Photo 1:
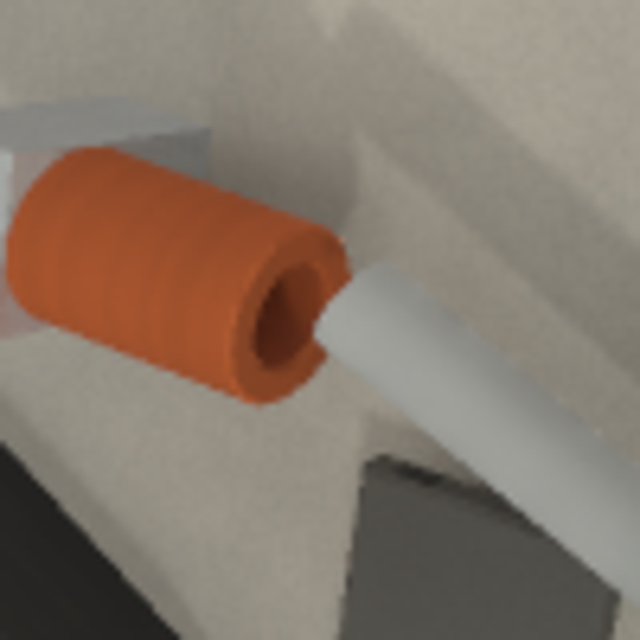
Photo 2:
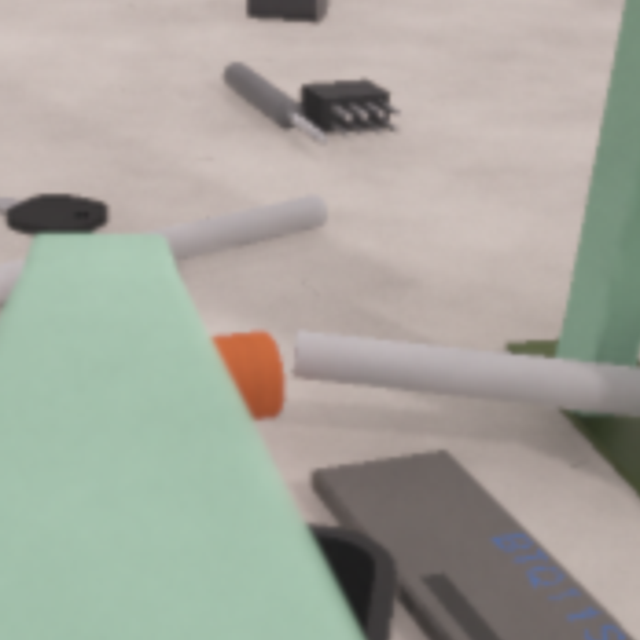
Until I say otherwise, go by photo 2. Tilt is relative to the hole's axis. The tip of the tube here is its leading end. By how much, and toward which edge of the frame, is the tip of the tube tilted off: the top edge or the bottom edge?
12.8° toward the top edge

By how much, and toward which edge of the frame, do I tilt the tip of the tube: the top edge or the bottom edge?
12.8° toward the bottom edge

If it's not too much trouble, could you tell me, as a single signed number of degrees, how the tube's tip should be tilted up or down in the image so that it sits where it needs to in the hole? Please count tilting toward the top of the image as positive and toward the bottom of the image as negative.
-12.8°

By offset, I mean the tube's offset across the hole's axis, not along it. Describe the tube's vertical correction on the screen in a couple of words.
Move it down

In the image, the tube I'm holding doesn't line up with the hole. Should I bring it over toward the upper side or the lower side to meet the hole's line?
lower

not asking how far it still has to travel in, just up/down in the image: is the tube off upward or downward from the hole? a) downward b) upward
b

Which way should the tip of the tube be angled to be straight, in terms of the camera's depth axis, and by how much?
Toward the camera, 18.0°

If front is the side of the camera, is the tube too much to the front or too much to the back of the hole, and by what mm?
Too much to the back, 2.5 mm.

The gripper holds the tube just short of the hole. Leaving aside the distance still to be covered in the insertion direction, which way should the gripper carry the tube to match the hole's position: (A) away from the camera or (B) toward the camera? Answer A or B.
B
